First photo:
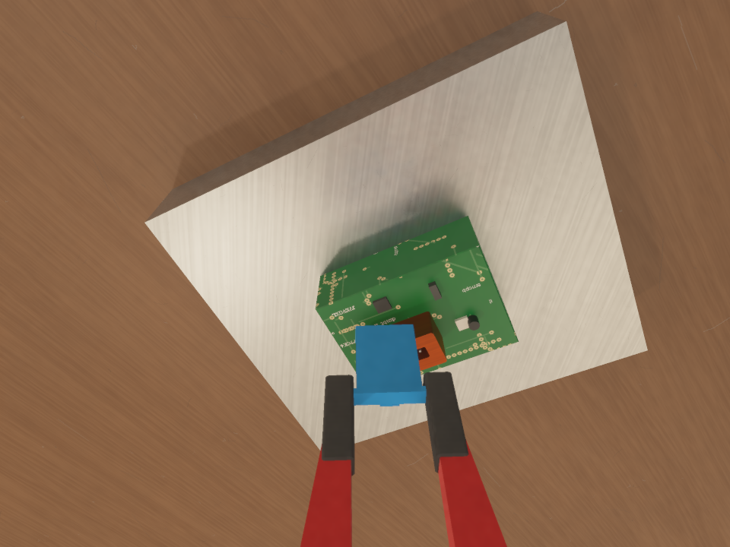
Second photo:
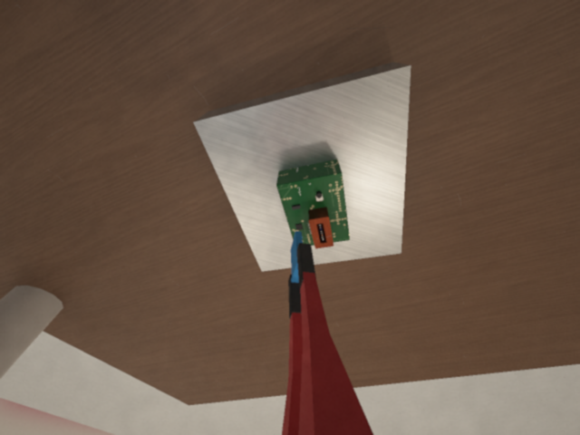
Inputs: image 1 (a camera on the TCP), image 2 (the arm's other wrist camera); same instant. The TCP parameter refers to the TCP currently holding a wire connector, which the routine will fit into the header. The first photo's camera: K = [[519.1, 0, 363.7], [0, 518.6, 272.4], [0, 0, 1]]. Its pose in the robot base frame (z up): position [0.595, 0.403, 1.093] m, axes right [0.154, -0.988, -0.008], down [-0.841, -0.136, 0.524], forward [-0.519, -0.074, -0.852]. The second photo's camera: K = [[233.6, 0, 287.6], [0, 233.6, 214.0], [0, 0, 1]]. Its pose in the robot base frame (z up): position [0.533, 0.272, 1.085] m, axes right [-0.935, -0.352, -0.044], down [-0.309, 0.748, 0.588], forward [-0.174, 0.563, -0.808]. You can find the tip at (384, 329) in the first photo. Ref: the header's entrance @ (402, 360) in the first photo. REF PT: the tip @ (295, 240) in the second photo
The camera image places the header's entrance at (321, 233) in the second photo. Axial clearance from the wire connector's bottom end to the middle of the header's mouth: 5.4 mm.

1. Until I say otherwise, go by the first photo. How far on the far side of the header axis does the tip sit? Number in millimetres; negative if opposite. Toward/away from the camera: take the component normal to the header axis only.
-18.5
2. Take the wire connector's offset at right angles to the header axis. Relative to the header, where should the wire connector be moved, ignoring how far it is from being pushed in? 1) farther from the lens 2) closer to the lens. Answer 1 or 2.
1
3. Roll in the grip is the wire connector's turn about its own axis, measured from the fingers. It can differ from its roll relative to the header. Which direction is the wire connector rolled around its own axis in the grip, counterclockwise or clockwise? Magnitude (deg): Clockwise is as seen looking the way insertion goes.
0°
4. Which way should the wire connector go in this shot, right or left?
It should go right.
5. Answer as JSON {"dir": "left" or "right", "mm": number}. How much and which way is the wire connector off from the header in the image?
{"dir": "left", "mm": 5.5}
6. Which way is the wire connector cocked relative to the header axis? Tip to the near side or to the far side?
near side
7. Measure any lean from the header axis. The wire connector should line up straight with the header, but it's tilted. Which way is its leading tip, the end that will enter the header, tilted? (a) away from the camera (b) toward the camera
b
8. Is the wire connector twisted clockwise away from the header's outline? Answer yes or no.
Yes
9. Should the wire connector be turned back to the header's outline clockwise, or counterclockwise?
counterclockwise
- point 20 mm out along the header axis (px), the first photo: (405, 401)
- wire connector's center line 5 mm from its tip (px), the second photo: (296, 245)
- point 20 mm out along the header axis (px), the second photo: (323, 253)
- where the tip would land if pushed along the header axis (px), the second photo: (295, 236)
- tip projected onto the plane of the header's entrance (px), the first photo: (383, 319)
